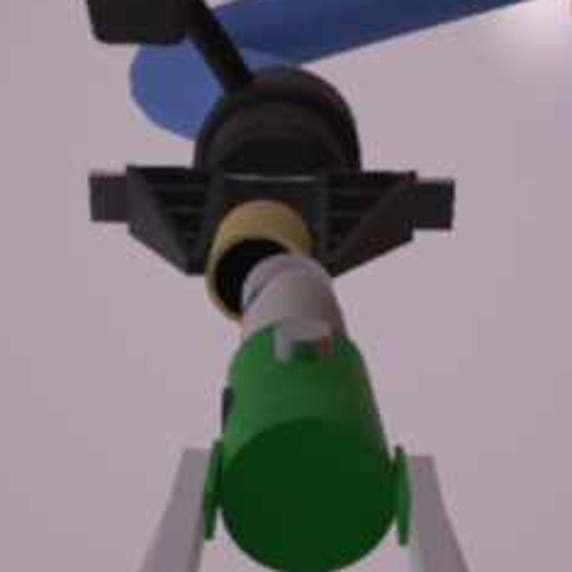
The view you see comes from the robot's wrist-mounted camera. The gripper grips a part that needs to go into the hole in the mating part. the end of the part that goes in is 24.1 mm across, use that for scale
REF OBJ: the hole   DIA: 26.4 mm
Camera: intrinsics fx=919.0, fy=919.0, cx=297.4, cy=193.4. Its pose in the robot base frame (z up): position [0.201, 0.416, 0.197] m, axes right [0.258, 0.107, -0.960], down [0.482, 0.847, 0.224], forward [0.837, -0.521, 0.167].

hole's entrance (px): (258, 279)
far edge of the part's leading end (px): (283, 336)
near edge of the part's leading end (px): (294, 254)
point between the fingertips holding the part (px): (307, 465)
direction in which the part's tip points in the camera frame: [-0.05, -0.26, 0.96]
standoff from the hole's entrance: 26.5 mm
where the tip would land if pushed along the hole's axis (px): (291, 259)
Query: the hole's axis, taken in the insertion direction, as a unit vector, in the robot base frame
[0.66, -0.75, 0.07]
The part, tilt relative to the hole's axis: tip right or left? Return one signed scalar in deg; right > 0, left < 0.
-4
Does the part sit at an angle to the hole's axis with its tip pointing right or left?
left
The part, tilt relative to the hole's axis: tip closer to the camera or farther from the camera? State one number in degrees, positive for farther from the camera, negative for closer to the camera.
3
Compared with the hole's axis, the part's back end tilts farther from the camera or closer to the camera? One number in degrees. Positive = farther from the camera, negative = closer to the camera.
-3
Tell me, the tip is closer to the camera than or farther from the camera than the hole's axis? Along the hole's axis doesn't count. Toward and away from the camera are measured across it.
closer
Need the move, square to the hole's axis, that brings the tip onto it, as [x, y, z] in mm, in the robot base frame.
[2.2, 3.0, 11.1]
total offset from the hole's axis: 11.7 mm
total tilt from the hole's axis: 5°
